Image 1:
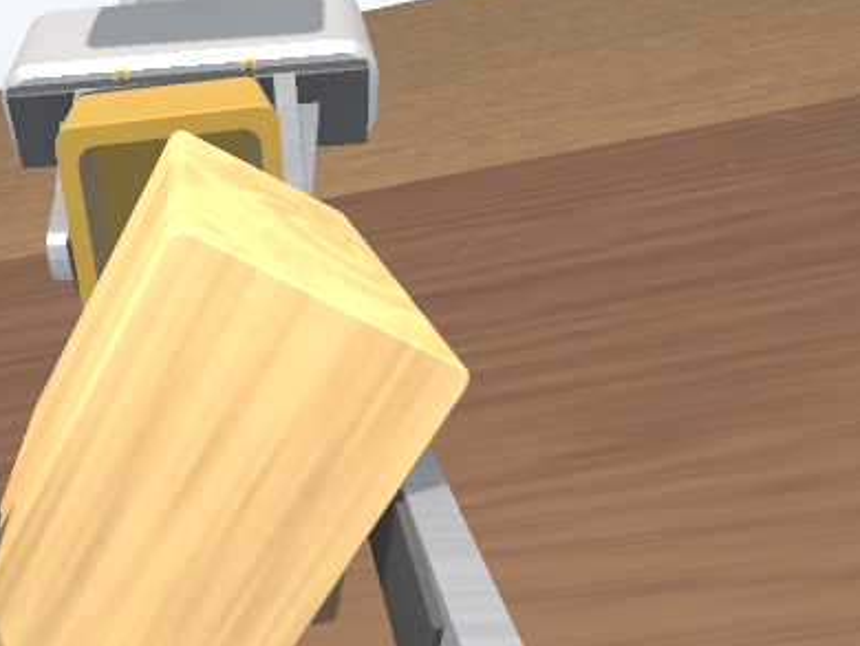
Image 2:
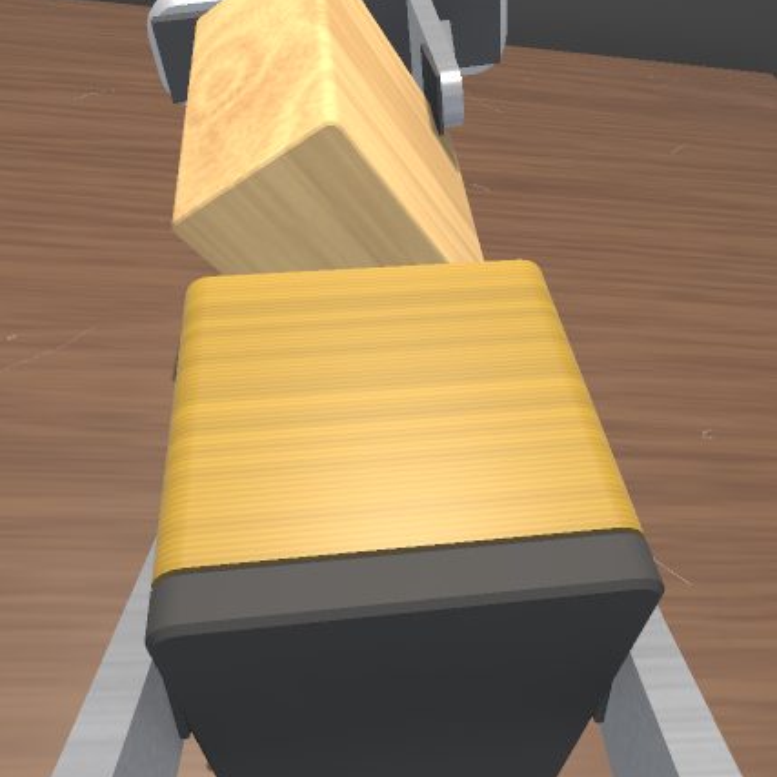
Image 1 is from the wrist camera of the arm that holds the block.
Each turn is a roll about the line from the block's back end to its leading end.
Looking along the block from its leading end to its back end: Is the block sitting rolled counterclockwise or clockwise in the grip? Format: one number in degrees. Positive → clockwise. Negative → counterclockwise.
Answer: -28
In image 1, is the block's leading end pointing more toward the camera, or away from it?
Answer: away
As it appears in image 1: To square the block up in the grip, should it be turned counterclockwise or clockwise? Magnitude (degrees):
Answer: 28° counterclockwise
